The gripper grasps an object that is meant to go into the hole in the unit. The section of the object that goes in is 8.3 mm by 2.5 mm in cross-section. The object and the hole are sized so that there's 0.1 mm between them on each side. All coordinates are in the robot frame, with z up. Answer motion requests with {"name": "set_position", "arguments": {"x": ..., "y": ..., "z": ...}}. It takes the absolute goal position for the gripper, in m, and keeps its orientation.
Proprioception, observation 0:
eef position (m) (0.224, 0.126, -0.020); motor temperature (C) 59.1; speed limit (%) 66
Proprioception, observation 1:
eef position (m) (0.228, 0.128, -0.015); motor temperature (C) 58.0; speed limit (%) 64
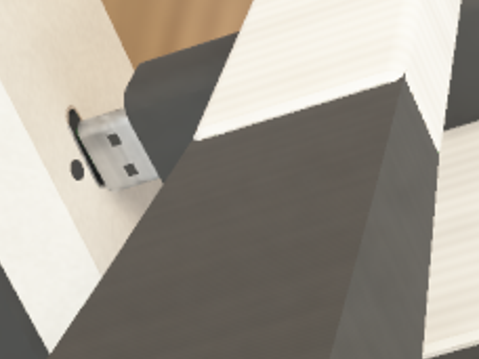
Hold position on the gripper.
{"name": "set_position", "arguments": {"x": 0.228, "y": 0.128, "z": -0.015}}
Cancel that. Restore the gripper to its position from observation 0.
{"name": "set_position", "arguments": {"x": 0.224, "y": 0.126, "z": -0.020}}
